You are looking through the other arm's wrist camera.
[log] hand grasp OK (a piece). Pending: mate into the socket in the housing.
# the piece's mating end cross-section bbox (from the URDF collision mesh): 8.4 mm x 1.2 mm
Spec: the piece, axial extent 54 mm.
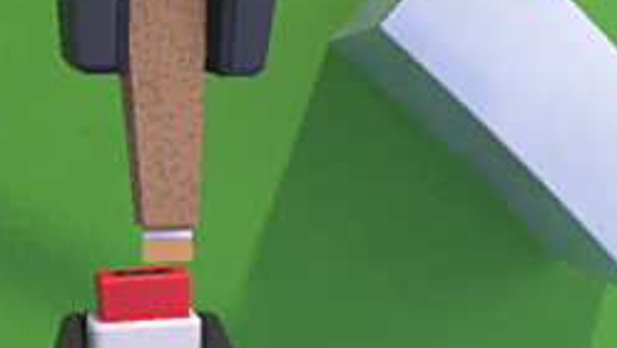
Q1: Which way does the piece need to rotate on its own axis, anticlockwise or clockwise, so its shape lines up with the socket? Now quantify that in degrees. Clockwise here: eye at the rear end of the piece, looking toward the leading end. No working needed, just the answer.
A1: 5° clockwise
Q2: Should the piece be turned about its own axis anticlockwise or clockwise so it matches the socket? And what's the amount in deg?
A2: 5° clockwise
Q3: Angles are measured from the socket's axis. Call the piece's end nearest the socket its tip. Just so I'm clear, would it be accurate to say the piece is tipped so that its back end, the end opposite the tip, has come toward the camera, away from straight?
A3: No
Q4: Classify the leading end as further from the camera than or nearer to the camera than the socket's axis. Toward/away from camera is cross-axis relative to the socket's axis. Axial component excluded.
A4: further
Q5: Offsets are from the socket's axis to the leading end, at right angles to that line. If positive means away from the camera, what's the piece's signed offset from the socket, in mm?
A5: +5.4 mm
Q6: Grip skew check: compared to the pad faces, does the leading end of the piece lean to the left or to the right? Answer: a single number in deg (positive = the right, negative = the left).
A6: 0
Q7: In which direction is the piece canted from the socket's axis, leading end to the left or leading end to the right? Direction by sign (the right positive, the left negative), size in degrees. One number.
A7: +1
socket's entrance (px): (141, 271)
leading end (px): (166, 261)
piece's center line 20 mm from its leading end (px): (163, 138)
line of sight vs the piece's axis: 87°
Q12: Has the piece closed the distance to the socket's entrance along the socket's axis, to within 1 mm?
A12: yes
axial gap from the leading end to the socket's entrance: 0.4 mm
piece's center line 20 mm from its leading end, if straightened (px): (165, 138)
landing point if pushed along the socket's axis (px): (166, 263)
